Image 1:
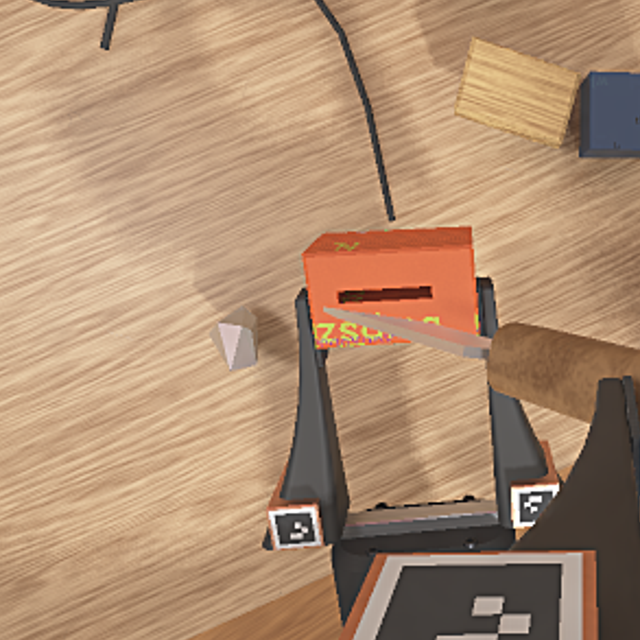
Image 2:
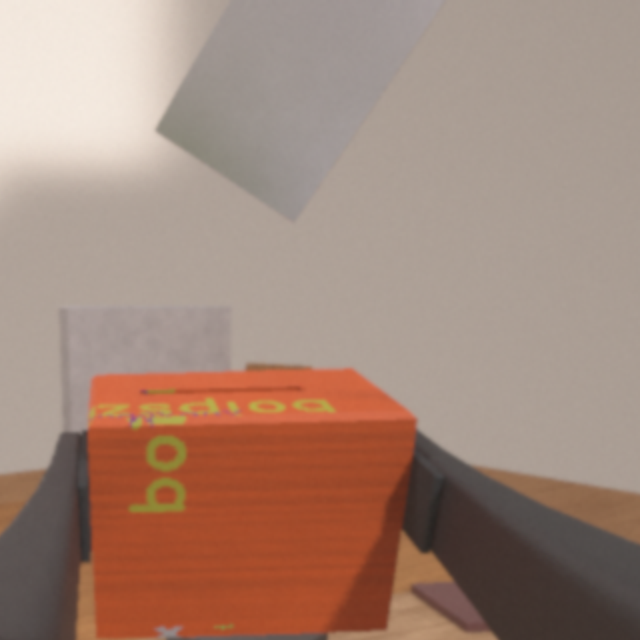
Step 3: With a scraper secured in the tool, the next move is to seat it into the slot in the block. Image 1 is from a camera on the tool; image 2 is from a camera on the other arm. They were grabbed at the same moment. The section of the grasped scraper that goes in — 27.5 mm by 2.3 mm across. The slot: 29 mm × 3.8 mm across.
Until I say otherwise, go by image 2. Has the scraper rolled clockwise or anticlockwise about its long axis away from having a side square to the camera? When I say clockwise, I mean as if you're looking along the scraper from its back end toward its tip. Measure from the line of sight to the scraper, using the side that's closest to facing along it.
clockwise
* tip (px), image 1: (371, 316)
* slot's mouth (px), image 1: (385, 294)
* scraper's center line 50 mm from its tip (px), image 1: (477, 346)
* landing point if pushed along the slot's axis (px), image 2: (217, 386)
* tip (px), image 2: (223, 176)
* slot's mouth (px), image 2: (221, 389)
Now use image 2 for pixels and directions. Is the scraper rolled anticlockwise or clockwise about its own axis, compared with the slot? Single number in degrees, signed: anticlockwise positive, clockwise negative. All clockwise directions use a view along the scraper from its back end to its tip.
-18
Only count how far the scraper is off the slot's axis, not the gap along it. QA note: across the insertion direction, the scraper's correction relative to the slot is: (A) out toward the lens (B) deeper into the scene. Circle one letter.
A
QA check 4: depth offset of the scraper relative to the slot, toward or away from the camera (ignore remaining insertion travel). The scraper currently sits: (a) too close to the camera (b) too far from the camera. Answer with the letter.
b
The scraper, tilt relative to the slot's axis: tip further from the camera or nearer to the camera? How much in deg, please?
nearer, 9°
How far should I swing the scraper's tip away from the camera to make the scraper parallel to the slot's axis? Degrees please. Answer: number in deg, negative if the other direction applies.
+9
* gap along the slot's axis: 34.8 mm
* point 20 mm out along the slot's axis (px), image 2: (225, 272)
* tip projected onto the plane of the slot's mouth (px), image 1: (382, 287)
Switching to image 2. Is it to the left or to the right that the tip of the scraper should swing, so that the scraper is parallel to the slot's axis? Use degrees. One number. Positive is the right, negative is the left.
+33
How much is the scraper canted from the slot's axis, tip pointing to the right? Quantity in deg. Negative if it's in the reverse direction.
-33
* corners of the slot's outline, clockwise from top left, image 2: (139, 388), (300, 384), (305, 390), (140, 394)
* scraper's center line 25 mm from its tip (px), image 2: (319, 27)
